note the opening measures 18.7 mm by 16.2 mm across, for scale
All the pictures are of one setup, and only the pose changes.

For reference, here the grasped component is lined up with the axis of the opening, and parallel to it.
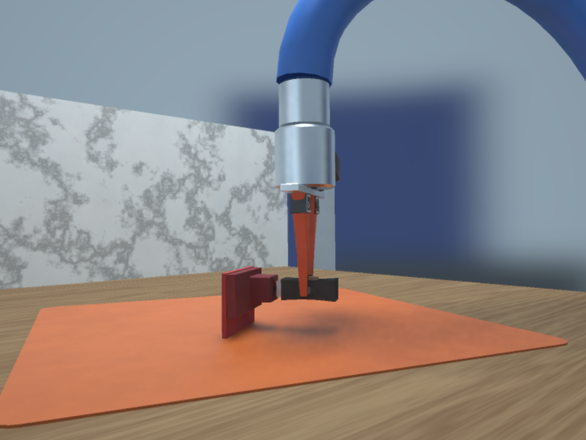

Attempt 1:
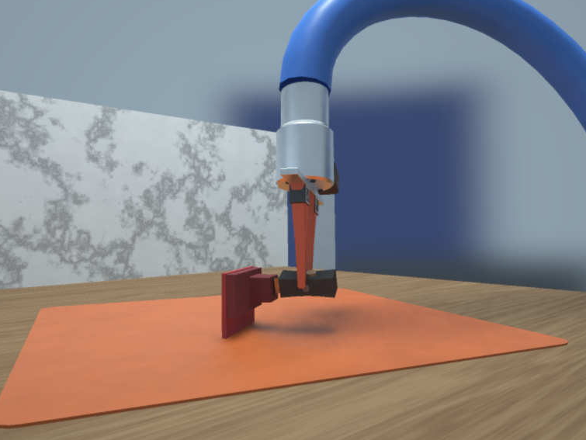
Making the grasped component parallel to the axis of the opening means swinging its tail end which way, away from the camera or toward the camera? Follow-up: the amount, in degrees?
0 degrees

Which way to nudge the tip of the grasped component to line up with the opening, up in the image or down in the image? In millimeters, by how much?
Down, 4 mm

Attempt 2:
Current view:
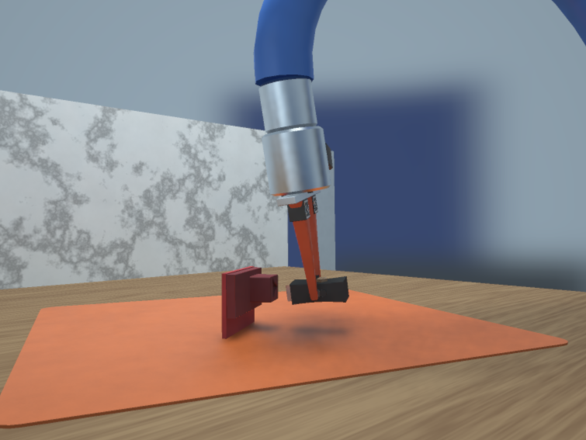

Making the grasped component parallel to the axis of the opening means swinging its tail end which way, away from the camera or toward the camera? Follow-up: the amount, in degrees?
Away, 3 degrees

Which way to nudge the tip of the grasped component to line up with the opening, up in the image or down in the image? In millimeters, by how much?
Up, 3 mm

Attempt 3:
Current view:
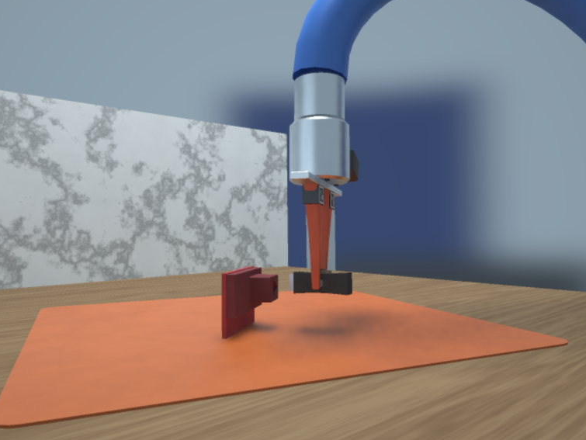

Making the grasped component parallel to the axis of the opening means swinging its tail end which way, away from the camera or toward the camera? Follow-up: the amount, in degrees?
Away, 5 degrees

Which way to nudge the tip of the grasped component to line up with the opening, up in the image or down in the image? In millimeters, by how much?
Down, 6 mm

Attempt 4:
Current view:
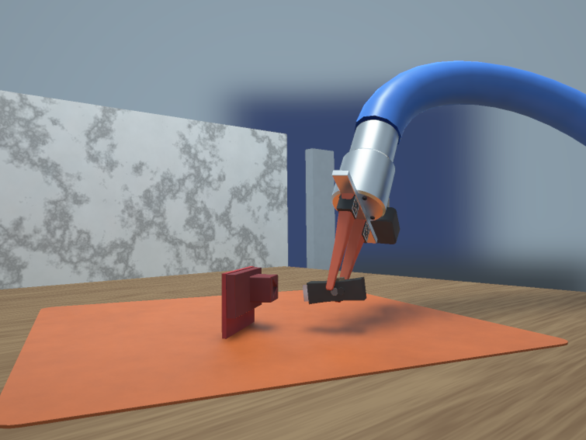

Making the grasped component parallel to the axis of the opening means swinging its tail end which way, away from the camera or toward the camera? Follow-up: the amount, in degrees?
Away, 3 degrees

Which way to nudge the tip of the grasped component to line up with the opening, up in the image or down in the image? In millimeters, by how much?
Up, 4 mm

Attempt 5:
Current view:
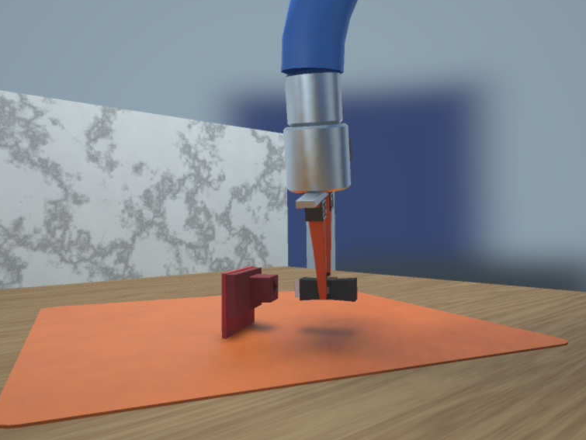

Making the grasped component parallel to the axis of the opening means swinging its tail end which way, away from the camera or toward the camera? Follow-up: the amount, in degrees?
0 degrees

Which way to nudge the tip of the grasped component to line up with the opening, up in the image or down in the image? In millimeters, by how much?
0 mm
